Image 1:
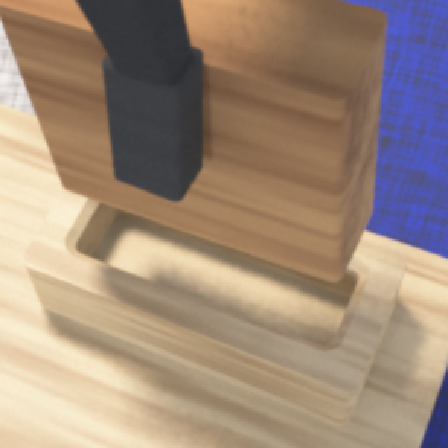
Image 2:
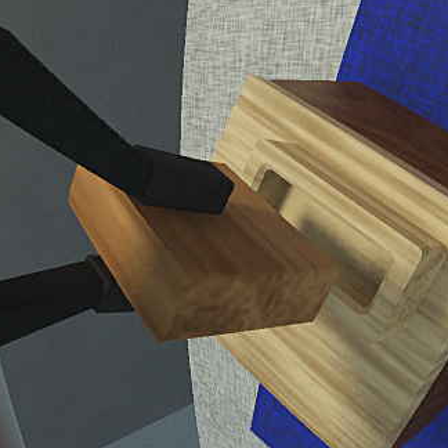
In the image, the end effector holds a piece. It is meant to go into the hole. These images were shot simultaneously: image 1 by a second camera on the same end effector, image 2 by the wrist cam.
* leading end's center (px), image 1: [212, 196]
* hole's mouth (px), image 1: [214, 256]
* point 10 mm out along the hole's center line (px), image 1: [213, 232]
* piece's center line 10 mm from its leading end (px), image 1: [207, 164]
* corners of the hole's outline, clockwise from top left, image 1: [110, 177], [362, 268], [331, 344], [70, 245]
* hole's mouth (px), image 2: [309, 234]
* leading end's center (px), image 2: [262, 236]
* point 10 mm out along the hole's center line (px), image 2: [290, 235]
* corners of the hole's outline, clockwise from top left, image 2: [264, 166], [391, 259], [363, 311], [243, 213]
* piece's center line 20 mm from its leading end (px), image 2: [208, 234]
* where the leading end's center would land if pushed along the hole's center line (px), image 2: [310, 235]
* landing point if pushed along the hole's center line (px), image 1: [215, 257]
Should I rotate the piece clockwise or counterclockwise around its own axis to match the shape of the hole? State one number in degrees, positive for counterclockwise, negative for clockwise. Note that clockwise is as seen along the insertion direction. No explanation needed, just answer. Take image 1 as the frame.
1
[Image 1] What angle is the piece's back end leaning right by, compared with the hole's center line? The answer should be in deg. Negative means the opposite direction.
-4
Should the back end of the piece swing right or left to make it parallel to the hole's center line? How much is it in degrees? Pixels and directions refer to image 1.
4 degrees right
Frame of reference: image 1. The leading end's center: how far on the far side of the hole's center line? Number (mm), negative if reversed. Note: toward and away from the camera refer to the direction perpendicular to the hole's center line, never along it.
-0.1
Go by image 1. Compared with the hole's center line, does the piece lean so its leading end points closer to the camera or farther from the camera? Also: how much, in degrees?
3 degrees closer
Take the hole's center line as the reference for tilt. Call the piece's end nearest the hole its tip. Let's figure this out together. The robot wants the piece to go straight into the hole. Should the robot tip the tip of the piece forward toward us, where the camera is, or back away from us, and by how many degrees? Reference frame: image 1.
Back away from us, 3 degrees.
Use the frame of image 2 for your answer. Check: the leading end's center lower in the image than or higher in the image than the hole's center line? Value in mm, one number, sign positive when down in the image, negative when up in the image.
0.2
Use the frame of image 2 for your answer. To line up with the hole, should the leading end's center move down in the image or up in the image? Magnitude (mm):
0.2 mm up
